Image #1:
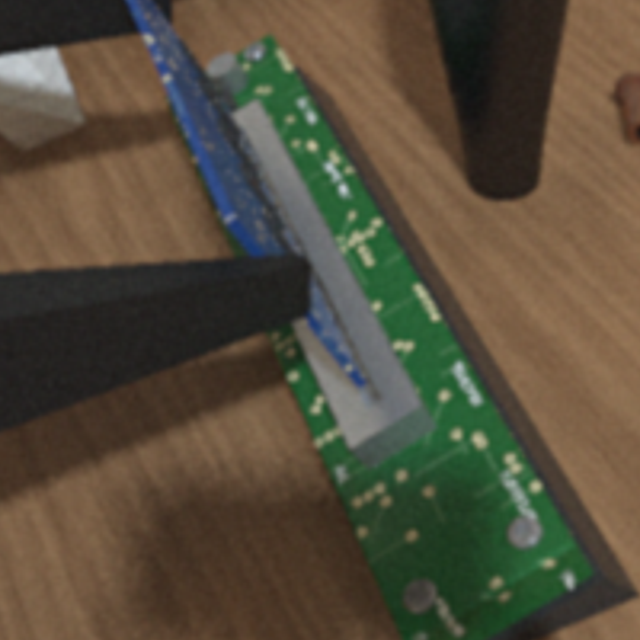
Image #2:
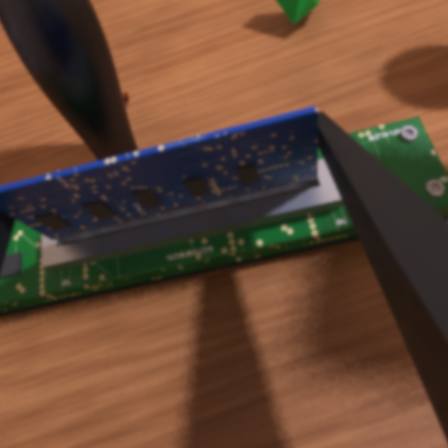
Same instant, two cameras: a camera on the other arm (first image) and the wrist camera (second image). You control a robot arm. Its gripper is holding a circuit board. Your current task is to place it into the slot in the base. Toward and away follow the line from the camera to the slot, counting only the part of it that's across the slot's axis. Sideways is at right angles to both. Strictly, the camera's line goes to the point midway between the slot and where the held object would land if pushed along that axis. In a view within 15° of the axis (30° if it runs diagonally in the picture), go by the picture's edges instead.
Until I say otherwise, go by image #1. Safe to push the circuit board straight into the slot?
Yes. It's lined up and straight, so push it straight in.
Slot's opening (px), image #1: [297, 249]
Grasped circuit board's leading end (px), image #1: [287, 233]
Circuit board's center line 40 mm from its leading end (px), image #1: [162, 64]
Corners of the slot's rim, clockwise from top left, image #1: [232, 133], [243, 126], [380, 396], [365, 405]
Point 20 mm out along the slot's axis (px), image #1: [242, 174]
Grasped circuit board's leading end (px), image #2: [179, 208]
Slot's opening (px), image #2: [183, 213]
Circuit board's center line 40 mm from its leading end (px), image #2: [139, 154]
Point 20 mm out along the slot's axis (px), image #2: [166, 190]
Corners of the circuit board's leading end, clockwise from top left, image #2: [58, 234], [309, 174], [311, 179], [58, 239]
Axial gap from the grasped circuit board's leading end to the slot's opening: 4.2 mm
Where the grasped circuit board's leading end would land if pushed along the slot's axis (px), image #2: [182, 212]
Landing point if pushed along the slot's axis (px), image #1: [298, 248]
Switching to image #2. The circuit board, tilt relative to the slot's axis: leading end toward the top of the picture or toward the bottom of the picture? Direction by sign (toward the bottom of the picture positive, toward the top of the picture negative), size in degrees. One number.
-0.1
